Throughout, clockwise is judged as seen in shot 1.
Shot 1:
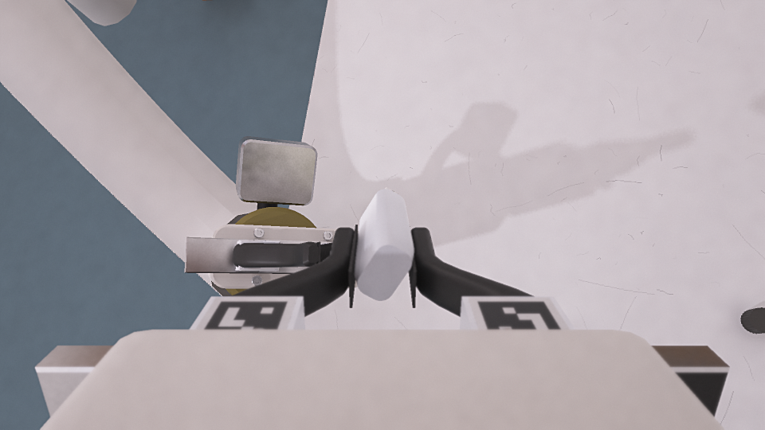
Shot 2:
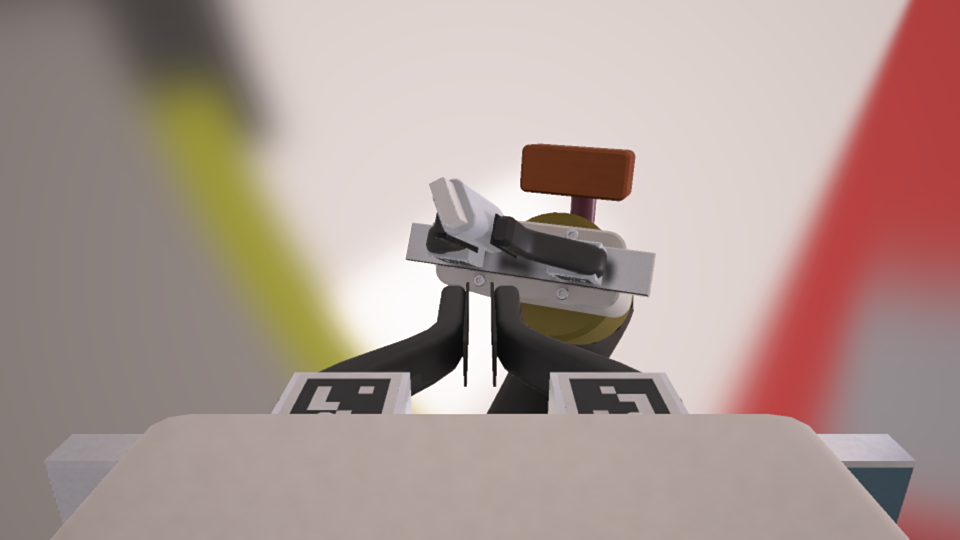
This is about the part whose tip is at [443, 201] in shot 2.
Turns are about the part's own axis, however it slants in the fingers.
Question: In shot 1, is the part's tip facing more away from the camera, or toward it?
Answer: away

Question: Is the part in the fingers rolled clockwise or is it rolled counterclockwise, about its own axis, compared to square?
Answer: clockwise
